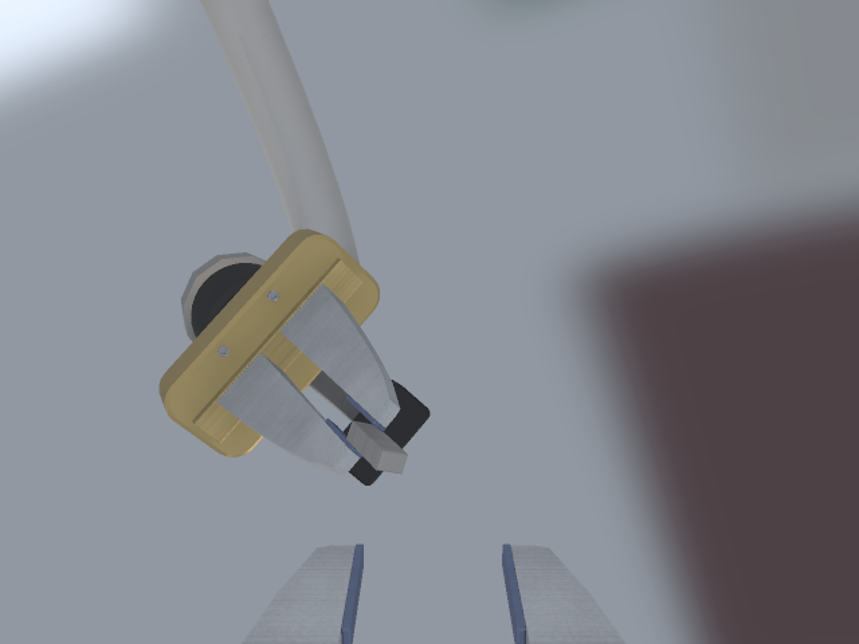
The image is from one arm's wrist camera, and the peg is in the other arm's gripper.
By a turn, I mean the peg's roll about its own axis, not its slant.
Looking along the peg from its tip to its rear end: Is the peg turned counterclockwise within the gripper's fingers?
Yes
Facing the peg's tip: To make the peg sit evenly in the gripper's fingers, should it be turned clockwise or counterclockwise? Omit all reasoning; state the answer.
Clockwise
